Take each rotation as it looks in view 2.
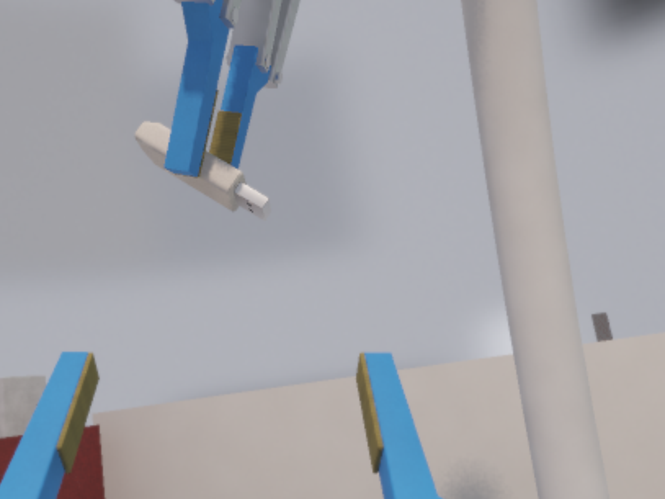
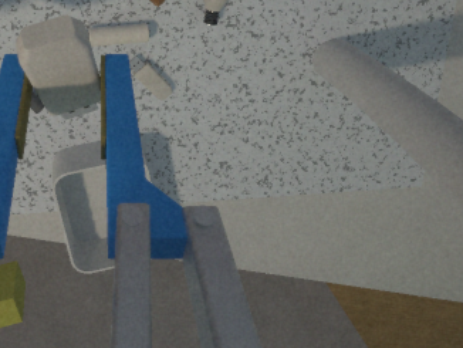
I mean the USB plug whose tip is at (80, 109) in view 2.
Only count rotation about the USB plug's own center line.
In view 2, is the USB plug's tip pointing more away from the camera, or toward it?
Away
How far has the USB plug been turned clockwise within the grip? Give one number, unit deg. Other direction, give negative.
-16
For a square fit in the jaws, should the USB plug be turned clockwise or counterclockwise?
Clockwise
